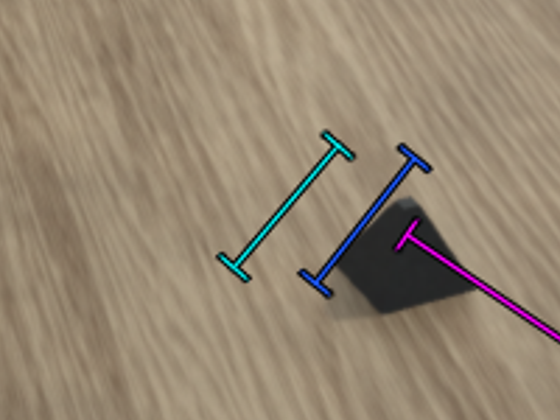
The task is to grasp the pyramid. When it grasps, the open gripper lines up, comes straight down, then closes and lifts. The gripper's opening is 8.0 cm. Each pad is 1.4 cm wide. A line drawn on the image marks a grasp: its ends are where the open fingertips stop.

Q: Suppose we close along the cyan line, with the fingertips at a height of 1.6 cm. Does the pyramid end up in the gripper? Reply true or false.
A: false
